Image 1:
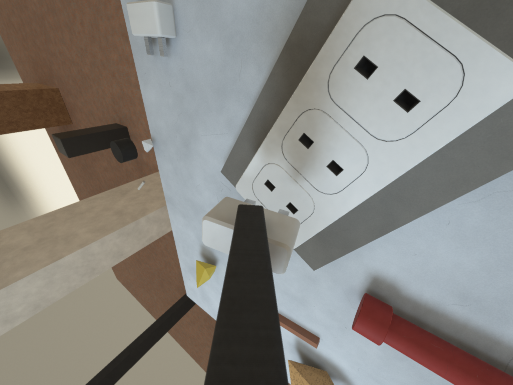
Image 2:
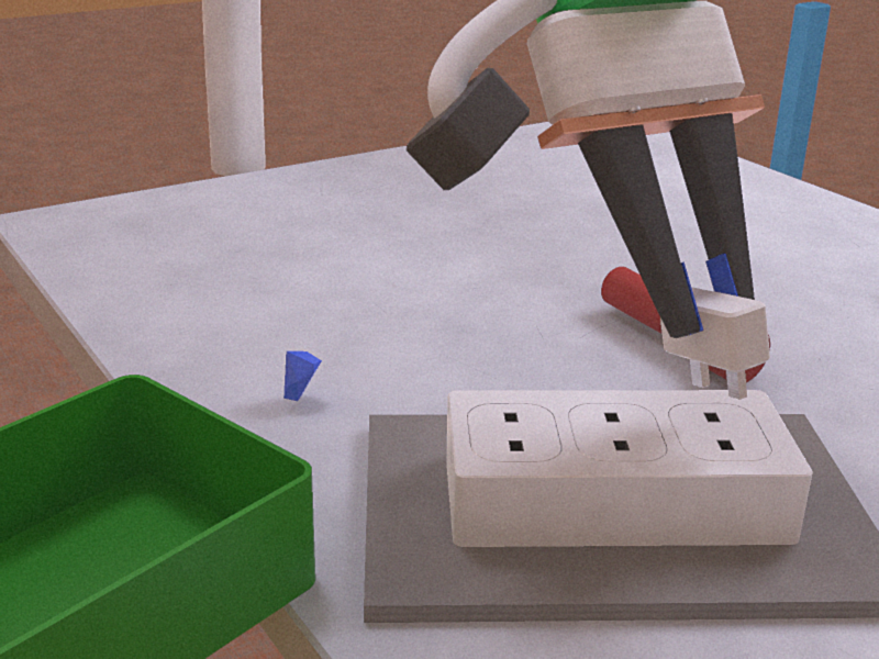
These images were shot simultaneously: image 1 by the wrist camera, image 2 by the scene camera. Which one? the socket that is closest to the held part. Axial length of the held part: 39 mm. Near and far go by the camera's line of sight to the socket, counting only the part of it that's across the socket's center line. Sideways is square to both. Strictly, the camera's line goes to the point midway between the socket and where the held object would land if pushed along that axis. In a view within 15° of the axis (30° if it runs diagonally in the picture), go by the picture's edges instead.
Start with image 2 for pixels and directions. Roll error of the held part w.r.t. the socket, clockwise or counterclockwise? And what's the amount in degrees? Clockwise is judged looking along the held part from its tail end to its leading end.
counterclockwise, 27°

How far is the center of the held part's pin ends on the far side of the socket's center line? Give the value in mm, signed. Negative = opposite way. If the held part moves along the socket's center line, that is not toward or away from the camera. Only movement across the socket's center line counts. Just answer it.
-0.8

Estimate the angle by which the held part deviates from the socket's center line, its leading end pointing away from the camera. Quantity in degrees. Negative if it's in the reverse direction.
-7

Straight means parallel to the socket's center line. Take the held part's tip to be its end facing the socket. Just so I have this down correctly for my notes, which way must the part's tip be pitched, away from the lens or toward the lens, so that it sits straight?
Away

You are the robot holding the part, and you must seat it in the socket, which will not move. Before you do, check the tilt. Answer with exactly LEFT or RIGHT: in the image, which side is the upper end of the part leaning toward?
LEFT

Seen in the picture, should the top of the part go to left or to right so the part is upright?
right
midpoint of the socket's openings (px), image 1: [280, 196]
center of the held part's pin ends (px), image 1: [267, 207]
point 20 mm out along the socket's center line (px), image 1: [264, 210]
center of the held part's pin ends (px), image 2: [719, 391]
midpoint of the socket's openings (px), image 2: [718, 430]
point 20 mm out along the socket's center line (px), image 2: [725, 388]
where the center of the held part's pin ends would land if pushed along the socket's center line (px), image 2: [713, 431]
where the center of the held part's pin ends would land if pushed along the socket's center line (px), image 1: [282, 194]
